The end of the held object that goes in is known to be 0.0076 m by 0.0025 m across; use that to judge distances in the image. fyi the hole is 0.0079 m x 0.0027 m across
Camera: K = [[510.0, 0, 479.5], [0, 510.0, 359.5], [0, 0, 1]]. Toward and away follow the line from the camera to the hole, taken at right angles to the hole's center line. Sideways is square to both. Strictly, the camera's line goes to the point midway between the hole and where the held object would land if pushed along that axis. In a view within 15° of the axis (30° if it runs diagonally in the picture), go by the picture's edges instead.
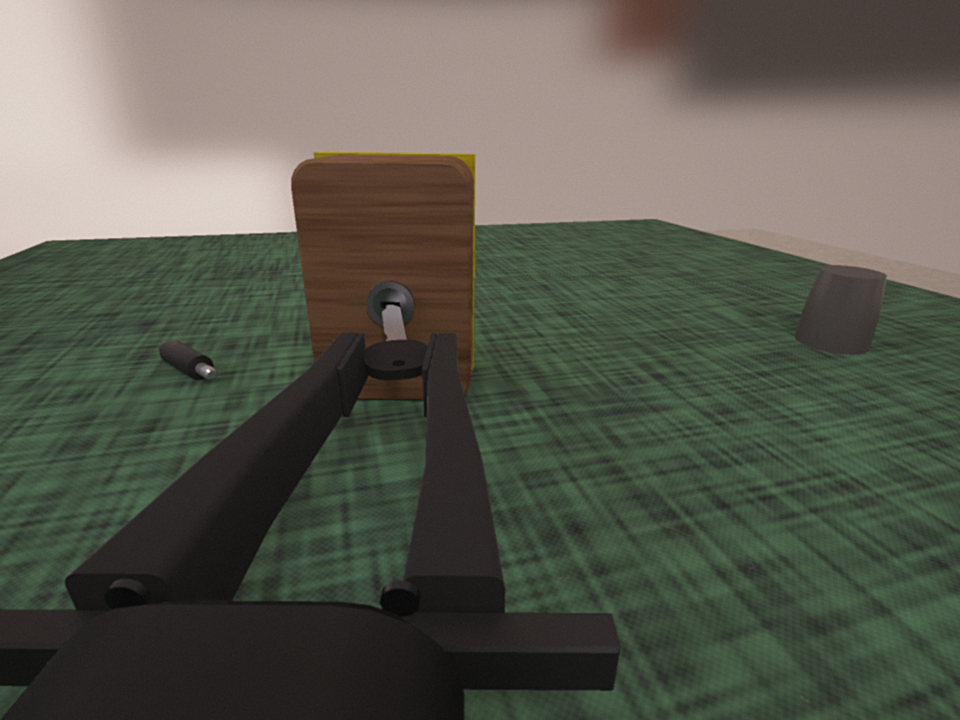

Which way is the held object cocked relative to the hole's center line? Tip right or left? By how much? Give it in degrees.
13 deg left
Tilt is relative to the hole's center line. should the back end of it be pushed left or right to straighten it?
left
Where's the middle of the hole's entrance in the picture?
[390, 304]
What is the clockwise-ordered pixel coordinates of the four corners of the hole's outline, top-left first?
[379, 301], [400, 301], [400, 308], [380, 308]
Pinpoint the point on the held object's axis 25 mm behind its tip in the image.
[394, 335]
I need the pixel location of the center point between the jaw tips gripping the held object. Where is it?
[399, 354]
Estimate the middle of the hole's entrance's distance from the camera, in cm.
20.4 cm
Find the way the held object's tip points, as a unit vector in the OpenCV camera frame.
[-0.21, -0.47, 0.86]
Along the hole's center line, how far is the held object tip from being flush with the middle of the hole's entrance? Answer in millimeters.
1.7 mm
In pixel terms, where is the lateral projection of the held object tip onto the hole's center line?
[389, 306]
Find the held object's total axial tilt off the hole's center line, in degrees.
13
